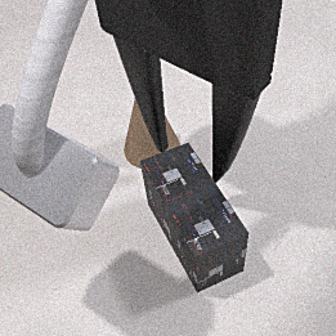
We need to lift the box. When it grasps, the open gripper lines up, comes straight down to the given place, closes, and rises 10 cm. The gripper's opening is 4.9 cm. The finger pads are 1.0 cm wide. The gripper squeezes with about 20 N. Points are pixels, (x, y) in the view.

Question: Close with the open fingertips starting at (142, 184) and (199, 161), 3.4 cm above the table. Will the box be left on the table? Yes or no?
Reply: No
